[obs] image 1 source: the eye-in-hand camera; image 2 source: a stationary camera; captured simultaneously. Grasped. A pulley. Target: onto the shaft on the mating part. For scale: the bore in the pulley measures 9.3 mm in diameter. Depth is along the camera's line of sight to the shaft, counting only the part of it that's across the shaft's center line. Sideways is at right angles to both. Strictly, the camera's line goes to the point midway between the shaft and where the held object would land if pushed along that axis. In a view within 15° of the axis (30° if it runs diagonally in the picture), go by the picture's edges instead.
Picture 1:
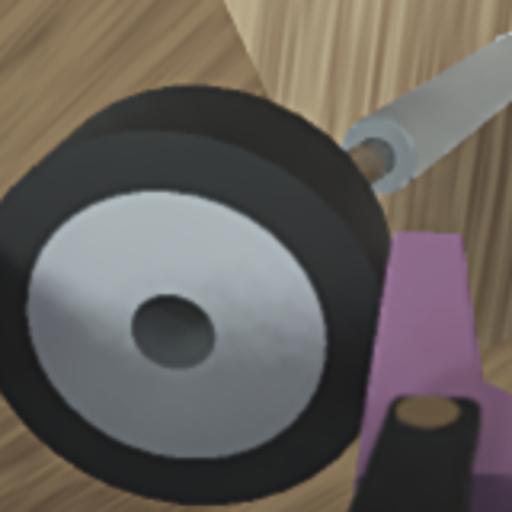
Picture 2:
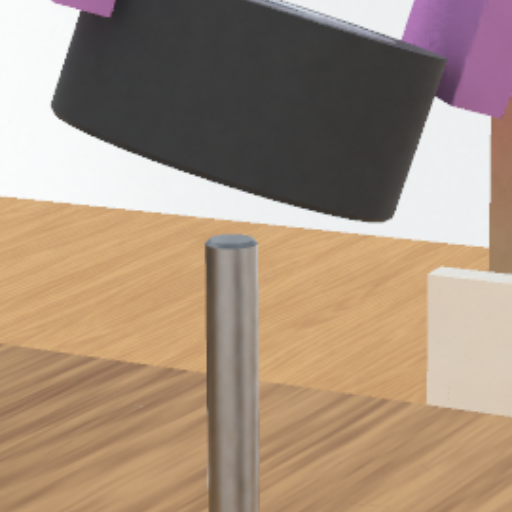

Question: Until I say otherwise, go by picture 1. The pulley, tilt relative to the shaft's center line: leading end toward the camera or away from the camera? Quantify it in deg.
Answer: Away, 15°
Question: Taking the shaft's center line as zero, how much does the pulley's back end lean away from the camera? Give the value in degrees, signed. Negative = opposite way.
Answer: -15
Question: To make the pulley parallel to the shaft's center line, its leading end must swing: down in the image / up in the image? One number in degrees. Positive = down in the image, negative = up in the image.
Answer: 13
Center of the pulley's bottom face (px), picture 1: x=208, y=259
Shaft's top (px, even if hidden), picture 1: x=256, y=234
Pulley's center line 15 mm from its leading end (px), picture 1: x=185, y=307
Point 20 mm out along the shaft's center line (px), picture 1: x=178, y=284
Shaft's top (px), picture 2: x=231, y=238
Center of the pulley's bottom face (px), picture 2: x=219, y=165
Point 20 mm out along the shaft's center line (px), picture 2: x=229, y=86
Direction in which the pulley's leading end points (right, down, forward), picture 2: [-0.30, 0.94, 0.16]
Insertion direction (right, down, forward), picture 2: [0.03, 0.97, 0.23]
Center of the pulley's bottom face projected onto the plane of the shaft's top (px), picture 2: x=220, y=240
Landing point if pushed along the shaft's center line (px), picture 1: x=245, y=236
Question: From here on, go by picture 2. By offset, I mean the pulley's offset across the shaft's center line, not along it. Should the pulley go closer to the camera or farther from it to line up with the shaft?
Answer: Farther
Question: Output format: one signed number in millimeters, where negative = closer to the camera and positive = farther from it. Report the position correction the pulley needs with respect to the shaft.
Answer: 1.0
